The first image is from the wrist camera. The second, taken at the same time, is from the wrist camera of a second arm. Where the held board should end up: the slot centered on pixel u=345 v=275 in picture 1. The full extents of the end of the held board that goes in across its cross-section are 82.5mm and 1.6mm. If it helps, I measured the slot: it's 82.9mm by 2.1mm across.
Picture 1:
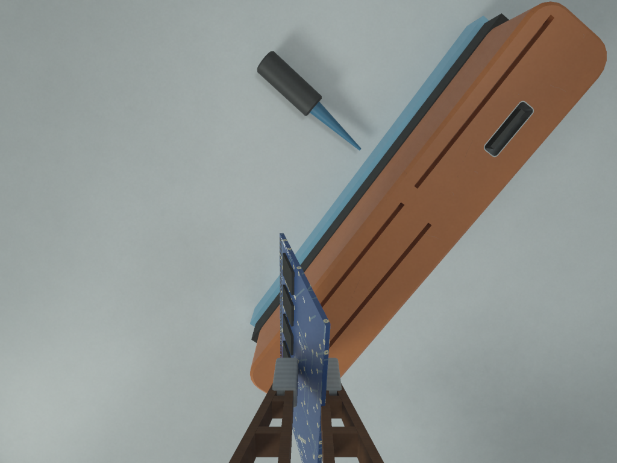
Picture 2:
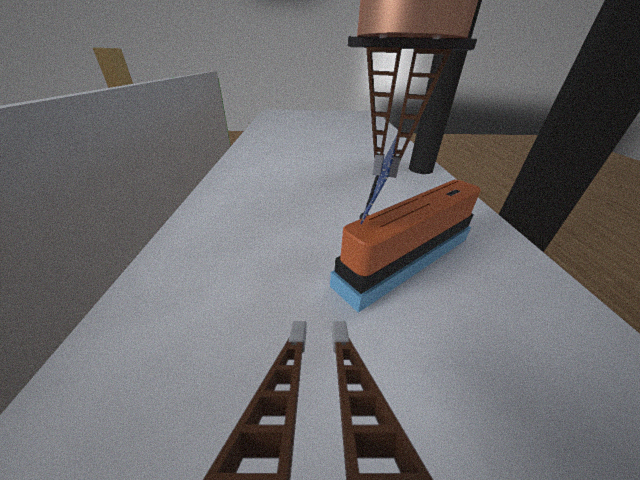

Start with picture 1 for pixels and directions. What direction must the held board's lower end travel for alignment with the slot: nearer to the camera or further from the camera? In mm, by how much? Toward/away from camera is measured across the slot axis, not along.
13.7 mm nearer
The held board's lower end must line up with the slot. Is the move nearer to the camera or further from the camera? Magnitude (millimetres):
13.7 mm nearer
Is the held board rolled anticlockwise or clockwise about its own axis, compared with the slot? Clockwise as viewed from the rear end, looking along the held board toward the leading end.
Anticlockwise
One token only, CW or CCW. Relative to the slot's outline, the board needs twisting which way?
CW
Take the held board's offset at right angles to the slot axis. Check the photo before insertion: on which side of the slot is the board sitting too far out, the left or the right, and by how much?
The left, 29.0 mm
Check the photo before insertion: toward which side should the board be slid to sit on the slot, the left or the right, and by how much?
The right, 29.0 mm
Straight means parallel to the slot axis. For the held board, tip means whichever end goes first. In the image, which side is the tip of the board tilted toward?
Left
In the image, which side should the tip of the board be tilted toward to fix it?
Right
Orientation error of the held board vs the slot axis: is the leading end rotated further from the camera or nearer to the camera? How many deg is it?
12° nearer
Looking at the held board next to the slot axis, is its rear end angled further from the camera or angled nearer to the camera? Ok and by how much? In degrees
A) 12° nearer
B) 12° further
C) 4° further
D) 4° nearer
B
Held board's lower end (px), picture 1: [281, 317]
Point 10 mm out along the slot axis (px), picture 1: [347, 283]
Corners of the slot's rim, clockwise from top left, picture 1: [398, 204], [402, 207], [297, 338], [293, 336]
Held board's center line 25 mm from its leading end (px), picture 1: [296, 357]
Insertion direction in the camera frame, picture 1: [0.01, -0.26, 0.97]
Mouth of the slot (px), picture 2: [395, 208]
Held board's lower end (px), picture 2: [369, 198]
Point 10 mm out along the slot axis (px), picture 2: [397, 200]
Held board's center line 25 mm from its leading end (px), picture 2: [379, 179]
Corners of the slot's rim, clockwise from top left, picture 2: [369, 219], [416, 198], [418, 199], [370, 219]
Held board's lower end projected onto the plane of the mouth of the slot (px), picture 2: [367, 210]
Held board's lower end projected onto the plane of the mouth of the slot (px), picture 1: [283, 303]
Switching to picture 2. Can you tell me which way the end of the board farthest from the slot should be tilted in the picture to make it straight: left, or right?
Left
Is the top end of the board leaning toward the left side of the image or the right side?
Right side
